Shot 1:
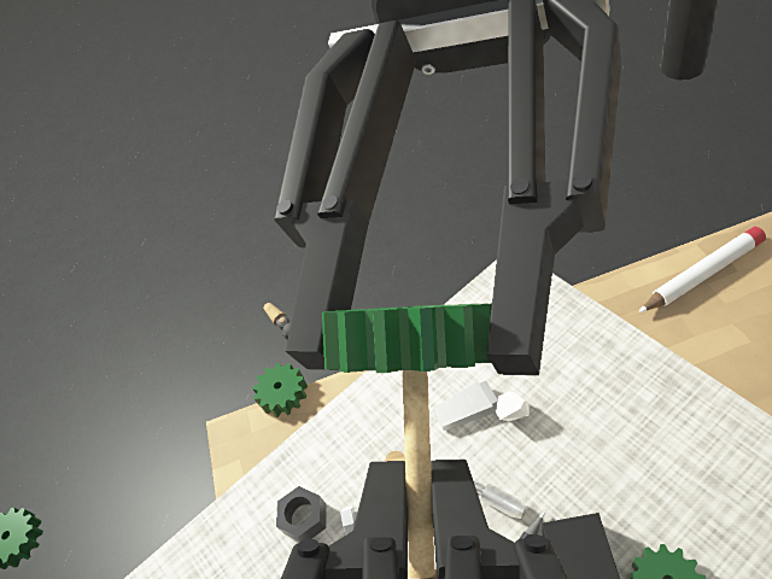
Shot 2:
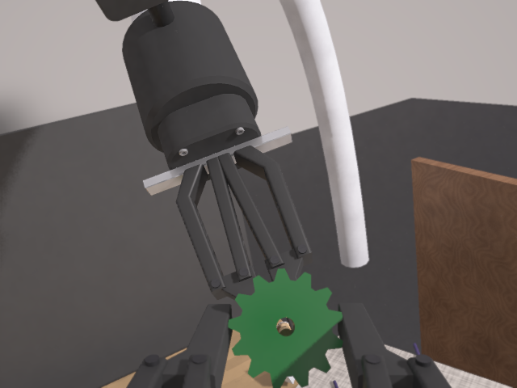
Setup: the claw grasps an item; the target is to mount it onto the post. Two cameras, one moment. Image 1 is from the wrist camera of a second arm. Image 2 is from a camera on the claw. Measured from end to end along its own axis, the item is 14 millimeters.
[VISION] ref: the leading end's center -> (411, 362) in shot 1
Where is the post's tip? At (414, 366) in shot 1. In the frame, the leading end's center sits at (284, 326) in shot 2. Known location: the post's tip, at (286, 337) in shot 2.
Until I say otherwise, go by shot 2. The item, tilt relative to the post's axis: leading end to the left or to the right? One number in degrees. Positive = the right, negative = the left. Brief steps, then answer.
Leading end at (284, 326)
10 mm back along its center line: (285, 326)
If it were straight, that would be at (285, 326)
The difference has a component of 0.5 px to the right
At about 2.59 px/mm, that's 0.5 / 2.59 = 0.2 mm
Its back end leans asin(0.2 / 10) = 1° that way, so its leading end points to the left
=> -1

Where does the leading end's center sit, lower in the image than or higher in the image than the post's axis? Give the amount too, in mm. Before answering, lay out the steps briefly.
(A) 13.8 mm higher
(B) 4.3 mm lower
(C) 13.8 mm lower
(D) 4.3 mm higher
Leading end at (284, 326), post at (286, 337)
Gap along the axis ≈ 1.5 mm
Pushed straight on, it lands at (284, 326)
Its miss has a component of 10.9 px toward the top of the picture
Scale that way ≈ 2.56 px/mm
Offset = 10.9 / 2.56 = 4.3 mm
=> D

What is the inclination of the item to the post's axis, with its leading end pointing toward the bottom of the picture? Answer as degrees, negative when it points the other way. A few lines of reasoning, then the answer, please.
Leading end at (284, 326)
10 mm back along its center line: (285, 326)
If it were straight, that would be at (285, 326)
The difference has a component of 0.1 px toward the top of the picture
At about 2.71 px/mm, that's 0.1 / 2.71 = 0.0 mm
Its back end leans asin(0.0 / 10) = 0° that way
=> 0
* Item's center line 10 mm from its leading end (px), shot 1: (409, 322)
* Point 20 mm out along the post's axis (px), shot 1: (411, 289)
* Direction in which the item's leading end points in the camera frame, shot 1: [0.05, 1.00, -0.02]
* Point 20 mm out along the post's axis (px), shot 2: (287, 339)
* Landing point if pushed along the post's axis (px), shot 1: (411, 368)

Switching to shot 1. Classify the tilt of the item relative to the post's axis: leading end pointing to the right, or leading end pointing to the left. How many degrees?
1° right
